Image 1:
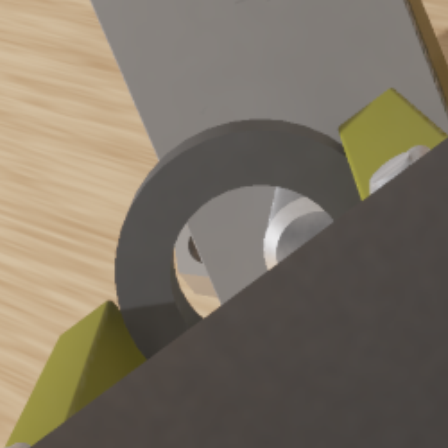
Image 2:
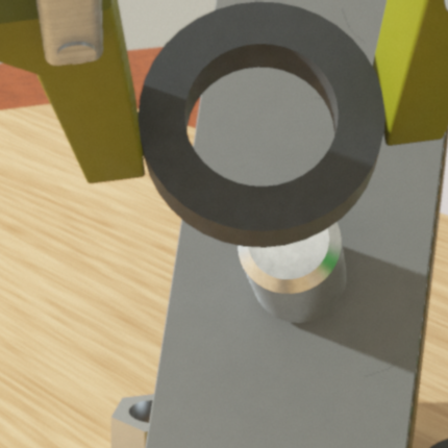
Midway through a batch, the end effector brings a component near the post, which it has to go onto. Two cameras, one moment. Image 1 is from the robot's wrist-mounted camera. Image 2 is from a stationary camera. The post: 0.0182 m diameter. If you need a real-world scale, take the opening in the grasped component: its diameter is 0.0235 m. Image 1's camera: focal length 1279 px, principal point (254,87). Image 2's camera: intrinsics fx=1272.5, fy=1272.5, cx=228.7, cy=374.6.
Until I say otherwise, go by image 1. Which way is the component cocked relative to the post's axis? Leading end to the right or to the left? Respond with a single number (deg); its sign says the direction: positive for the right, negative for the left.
-4.3

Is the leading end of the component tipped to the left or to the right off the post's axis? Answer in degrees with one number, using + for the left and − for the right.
4.3

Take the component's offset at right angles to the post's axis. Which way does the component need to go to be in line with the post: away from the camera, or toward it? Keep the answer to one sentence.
It needs to go away from the camera.

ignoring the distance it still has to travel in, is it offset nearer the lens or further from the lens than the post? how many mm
nearer the lens, 7.1 mm

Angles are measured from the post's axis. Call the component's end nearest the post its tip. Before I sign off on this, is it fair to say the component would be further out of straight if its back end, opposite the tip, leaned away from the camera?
No

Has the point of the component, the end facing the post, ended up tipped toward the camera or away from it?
Away from it

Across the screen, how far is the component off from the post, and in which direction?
8.7 mm to the left

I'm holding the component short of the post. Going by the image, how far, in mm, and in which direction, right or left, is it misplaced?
8.7 mm, left
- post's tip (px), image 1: (322,255)
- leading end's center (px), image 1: (260,255)
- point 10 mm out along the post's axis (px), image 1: (319,280)
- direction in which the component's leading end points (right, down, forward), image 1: [0.00, -0.16, 0.99]
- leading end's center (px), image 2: (260,135)
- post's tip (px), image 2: (288,239)
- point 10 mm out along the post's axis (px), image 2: (283,222)
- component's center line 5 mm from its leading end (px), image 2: (261,122)
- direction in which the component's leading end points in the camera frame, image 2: [0.01, 0.22, 0.97]
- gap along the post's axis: 21.4 mm
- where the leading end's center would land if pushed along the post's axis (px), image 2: (273,180)
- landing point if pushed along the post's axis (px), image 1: (272,202)
